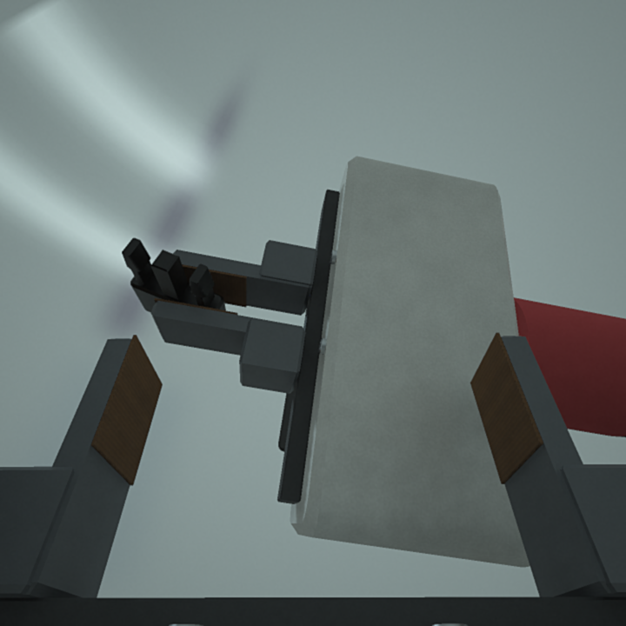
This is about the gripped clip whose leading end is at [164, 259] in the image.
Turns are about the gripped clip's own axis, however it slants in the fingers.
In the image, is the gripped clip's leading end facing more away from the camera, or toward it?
toward
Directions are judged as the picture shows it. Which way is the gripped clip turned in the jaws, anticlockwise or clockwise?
clockwise
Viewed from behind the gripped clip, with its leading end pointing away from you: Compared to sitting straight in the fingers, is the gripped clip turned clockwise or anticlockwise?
anticlockwise
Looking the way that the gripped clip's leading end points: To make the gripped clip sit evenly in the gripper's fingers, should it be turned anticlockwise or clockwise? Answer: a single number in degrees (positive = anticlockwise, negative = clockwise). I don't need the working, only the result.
-14
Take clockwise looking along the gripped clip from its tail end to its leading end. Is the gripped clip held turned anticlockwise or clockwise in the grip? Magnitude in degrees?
anticlockwise, 14°
